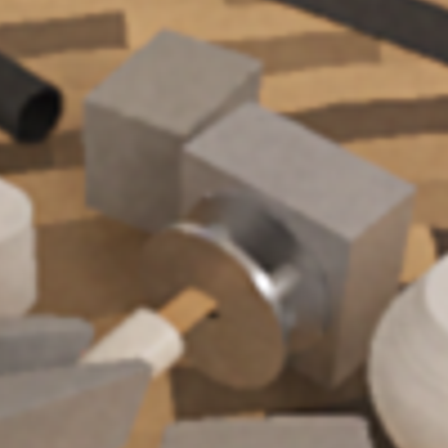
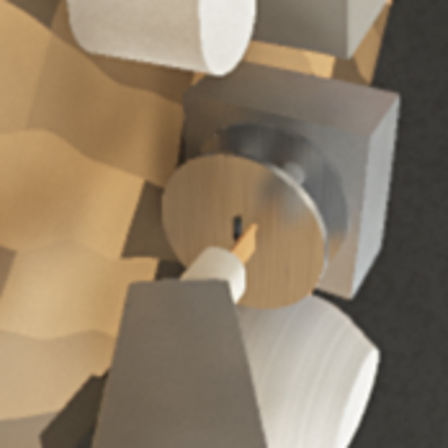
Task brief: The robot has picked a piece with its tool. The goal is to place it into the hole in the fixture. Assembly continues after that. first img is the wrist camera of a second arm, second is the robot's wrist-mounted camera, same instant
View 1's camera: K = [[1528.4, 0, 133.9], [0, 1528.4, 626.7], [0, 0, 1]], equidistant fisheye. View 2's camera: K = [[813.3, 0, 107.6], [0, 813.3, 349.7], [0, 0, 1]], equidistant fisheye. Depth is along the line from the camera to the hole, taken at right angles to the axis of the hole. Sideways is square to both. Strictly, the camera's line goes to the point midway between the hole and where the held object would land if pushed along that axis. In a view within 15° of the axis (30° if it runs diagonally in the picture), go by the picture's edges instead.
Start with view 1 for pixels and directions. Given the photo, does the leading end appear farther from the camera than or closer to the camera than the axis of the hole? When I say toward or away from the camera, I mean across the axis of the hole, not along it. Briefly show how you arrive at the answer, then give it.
View 1: leading end at [204, 297], hole at [203, 309]
View 2: leading end at [252, 234], hole at [237, 229]
Let g be the gap along the axis, d the offset away from view 1's camera, and s the offset downward in view 1
s ≈ -1.7 mm
In view 1 it looks -1.5 mm out along the axis: 0.83 g + 0.56 d = -1.5
In view 2 it looks 3.0 mm across the axis (right is positive): -1.0 d - 0.04 s = 3.0
Solving: g = 0.2 mm, d = -2.9 mm
So: closer
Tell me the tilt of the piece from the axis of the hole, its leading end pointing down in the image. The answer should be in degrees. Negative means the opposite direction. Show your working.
Leading end at [204, 297]
10 mm back along its center line: [169, 325]
If it were straight, that would be at [169, 325]
The difference has a component of 0.0 px down in the image
At about 5.48 px/mm, that's 0.0 / 5.48 = 0.0 mm
Its back end leans asin(0.0 / 10) = 0° that way
So: 0
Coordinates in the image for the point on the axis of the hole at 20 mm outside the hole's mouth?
[132, 366]
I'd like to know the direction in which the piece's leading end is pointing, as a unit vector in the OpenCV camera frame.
[0.66, -0.62, 0.42]
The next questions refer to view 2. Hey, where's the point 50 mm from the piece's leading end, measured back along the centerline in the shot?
[113, 409]
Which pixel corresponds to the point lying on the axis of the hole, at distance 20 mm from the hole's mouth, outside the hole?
[188, 288]
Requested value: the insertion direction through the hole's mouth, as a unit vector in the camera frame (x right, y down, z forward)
[0.54, -0.62, 0.57]
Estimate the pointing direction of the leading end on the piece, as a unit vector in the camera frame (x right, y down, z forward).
[0.54, -0.62, 0.57]
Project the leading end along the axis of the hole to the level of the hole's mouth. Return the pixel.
[252, 234]
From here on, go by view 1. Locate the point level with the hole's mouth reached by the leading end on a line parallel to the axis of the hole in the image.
[204, 297]
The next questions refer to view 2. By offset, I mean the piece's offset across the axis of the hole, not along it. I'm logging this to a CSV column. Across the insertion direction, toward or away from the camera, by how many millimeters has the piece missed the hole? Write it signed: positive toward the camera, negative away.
1.5
